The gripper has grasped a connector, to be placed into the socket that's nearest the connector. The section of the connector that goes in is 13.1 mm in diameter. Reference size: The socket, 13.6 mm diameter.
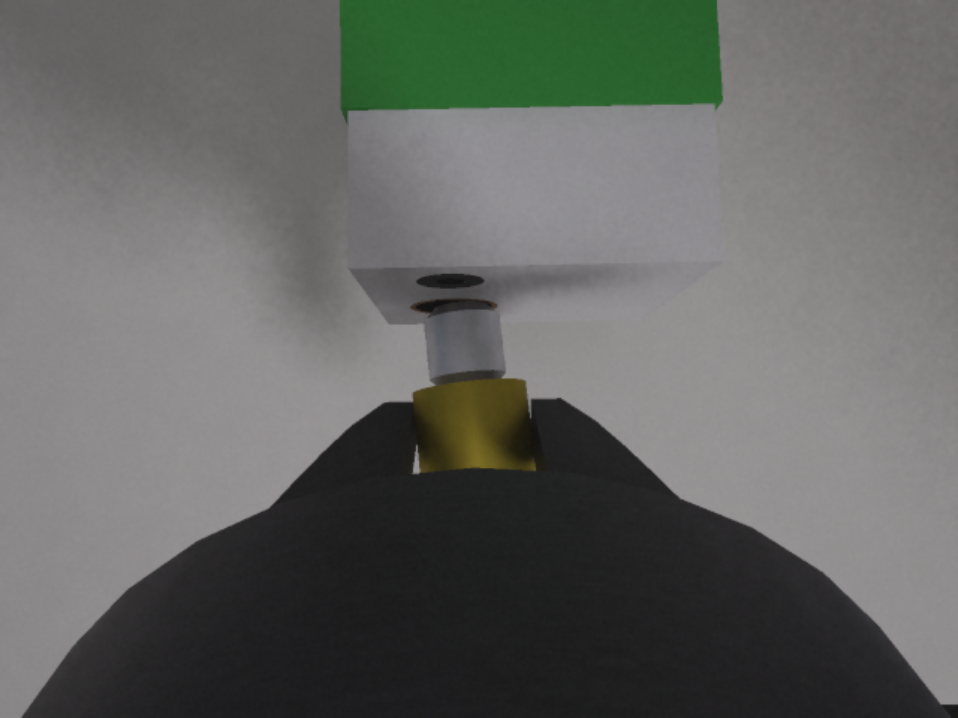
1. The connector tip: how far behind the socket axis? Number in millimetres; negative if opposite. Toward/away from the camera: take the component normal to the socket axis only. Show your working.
Tip at (460, 307), socket at (454, 306)
Gap along the axis ≈ 0.6 mm
Pushed straight in, it lands at (460, 304)
Its miss has a component of 2.5 px toward the viewer
Scale that way ≈ 1.04 px/mm
Offset = 2.5 / 1.04 = 2.4 mm
=> -2.4
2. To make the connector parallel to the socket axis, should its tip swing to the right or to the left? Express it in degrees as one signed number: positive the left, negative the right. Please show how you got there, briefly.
Tip at (460, 307)
20 mm back along its center line: (473, 423)
If it were straight, that would be at (462, 424)
The difference has a component of 10.2 px to the right
At about 5.94 px/mm, that's 10.2 / 5.94 = 1.7 mm
Its rear end leans asin(1.7 / 20) = 5° that way, so its tip points to the left
=> -5
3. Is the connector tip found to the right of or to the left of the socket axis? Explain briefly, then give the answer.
Tip at (460, 307), socket at (454, 306)
Gap along the axis ≈ 0.6 mm
Pushed straight in, it lands at (460, 304)
Its miss has a component of 6.3 px to the right
Scale that way ≈ 5.76 px/mm
Offset = 6.3 / 5.76 = 1.1 mm
=> right
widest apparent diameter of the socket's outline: 77 px
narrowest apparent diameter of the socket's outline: 14 px
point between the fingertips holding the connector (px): (473, 419)
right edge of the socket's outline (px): (492, 306)
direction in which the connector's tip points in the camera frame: [-0.11, -0.98, 0.15]
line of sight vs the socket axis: 80°
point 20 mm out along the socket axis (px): (456, 421)
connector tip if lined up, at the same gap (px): (454, 310)
